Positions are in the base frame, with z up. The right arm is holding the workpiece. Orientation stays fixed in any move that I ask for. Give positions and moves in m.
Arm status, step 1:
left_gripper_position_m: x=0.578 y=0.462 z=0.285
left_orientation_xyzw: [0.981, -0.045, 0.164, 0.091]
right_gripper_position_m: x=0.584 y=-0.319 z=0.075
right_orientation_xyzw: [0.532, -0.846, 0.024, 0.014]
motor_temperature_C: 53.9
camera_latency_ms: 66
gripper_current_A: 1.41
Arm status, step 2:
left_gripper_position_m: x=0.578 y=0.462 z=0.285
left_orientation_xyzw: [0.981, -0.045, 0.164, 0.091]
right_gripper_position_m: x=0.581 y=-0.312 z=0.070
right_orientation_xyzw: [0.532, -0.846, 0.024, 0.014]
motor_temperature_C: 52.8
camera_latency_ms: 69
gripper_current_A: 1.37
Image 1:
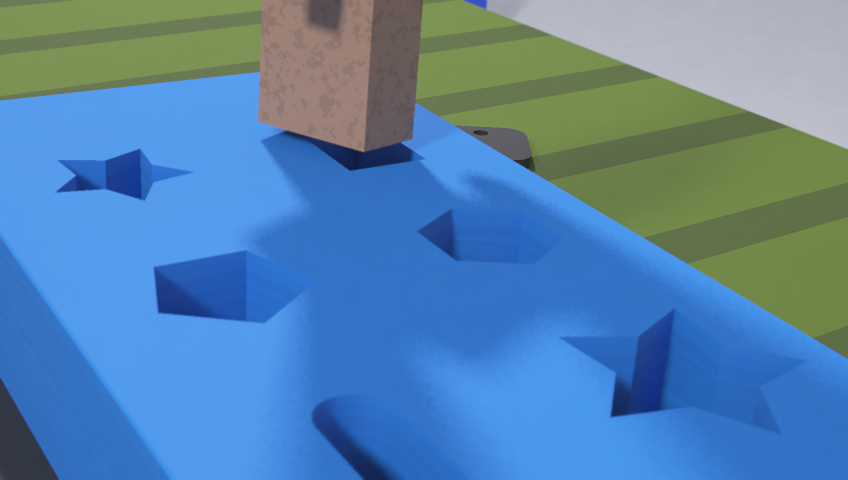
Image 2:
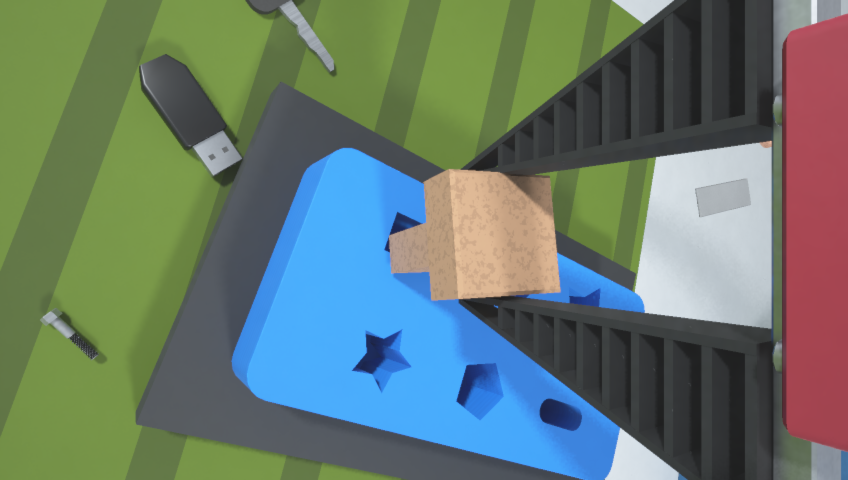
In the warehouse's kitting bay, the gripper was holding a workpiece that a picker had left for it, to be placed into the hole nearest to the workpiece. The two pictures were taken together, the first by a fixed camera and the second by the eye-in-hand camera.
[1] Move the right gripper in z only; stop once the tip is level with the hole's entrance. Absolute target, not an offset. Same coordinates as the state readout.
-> x=0.581 y=-0.312 z=0.068
